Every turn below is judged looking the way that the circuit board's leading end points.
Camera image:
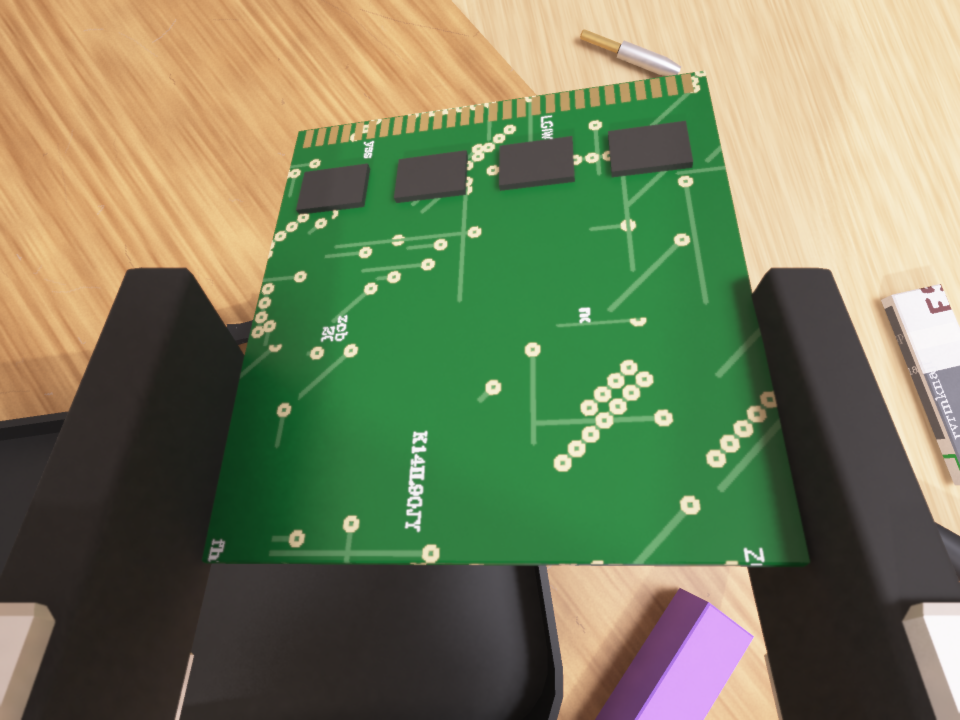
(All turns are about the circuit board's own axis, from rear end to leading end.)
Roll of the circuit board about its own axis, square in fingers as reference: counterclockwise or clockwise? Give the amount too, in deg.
11.6° counterclockwise
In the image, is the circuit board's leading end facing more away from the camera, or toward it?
away
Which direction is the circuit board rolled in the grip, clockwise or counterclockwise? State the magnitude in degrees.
11.6° counterclockwise
